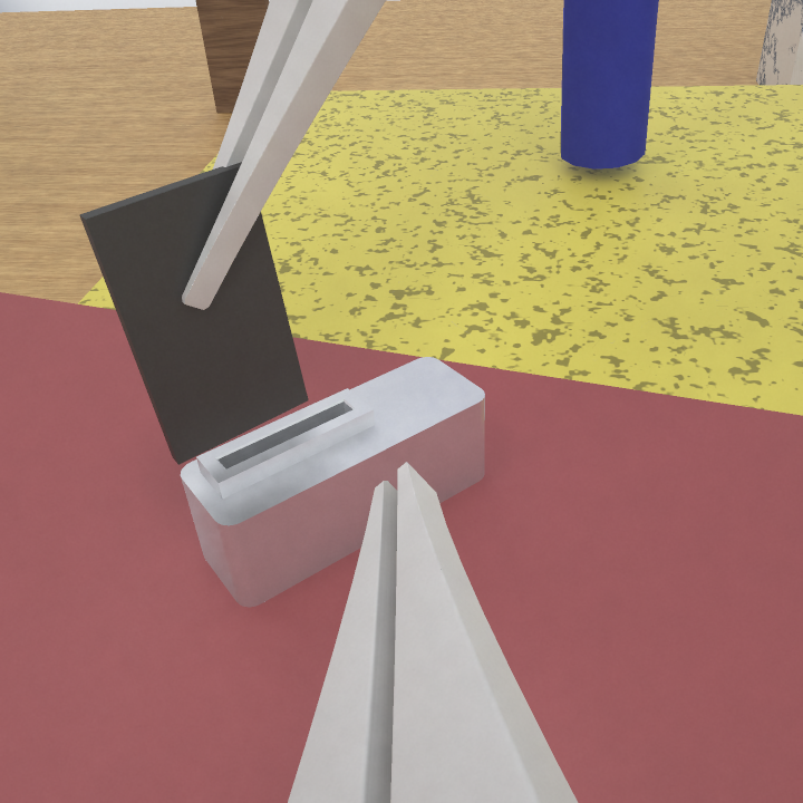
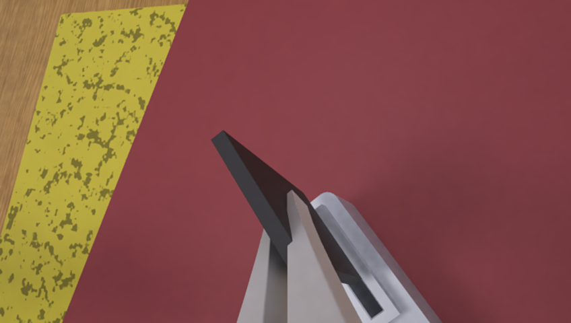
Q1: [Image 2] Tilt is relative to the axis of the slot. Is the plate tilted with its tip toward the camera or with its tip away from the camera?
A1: It's tilted 2° with its tip away from the camera.
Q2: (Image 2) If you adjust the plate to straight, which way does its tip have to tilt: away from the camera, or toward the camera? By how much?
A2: Toward the camera, 2 degrees
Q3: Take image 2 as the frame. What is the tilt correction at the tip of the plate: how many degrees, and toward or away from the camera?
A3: 2° toward the camera
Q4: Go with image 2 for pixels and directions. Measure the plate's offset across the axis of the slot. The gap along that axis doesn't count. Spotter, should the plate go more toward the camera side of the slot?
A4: Yes
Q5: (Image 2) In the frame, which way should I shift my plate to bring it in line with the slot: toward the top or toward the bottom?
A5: bottom
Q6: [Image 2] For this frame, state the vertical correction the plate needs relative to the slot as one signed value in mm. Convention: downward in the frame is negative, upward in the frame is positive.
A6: -13 mm
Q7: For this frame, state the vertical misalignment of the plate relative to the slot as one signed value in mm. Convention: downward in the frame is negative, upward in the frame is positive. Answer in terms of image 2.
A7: +13 mm
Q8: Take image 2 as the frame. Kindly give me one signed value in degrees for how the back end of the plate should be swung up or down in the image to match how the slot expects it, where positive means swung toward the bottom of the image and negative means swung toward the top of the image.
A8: +5°
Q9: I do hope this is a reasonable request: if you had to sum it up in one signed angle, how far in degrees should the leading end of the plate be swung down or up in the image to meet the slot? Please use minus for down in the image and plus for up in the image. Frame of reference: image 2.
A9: +5°
